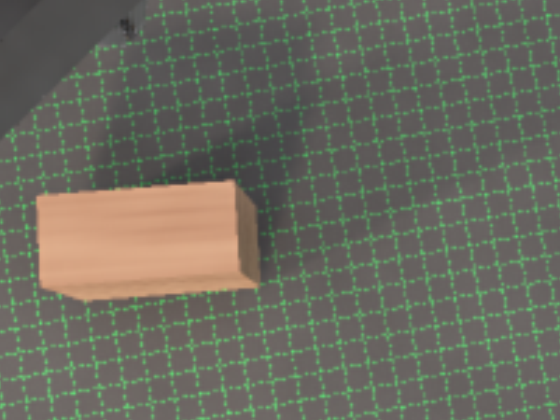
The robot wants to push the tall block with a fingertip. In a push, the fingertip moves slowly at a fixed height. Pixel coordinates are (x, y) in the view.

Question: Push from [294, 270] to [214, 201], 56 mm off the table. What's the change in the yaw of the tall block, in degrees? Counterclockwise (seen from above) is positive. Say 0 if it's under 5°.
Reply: 18
